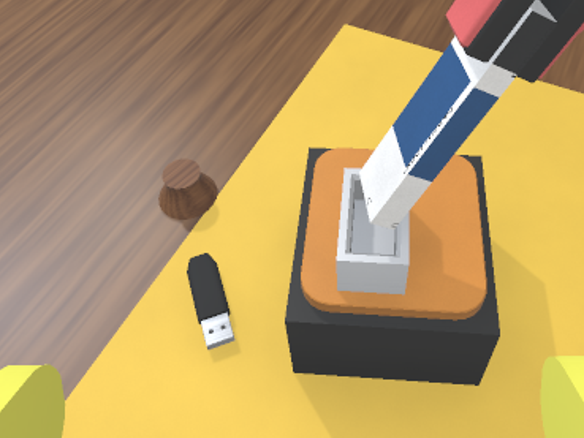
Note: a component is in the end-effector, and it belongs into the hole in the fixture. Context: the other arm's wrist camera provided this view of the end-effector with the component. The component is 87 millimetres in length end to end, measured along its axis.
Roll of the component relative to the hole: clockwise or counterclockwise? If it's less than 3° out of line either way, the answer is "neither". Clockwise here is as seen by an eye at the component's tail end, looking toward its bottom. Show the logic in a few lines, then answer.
Across its bottom, its midline runs from [364, 197] to [387, 203]
Matched to the hole, that would run from [364, 195] to [387, 205]
So it's rolled about 9° counterclockwise
Final answer: counterclockwise
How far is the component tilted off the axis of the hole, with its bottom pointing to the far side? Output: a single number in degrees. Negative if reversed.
-16
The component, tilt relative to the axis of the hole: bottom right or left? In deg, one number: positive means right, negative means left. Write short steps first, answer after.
Bottom at [375, 200]
50 mm back along its center line: [455, 93]
If it were straight, that would be at [381, 101]
The difference has a component of 76.3 px right
At about 3.33 px/mm, that's 76.3 / 3.33 = 22.9 mm
Its tail end leans asin(22.9 / 50) = 27° that way, so its bottom points left
Final answer: -27
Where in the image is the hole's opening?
[374, 213]
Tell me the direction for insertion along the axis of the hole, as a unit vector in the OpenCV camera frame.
[0.01, 0.68, 0.73]
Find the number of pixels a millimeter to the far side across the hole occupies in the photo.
2.3
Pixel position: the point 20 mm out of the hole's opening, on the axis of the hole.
[376, 179]
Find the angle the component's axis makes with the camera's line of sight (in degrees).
56°
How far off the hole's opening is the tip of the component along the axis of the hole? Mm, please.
8.1 mm
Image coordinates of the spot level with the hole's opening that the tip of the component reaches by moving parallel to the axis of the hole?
[374, 213]
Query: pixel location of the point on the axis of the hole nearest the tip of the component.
[375, 200]
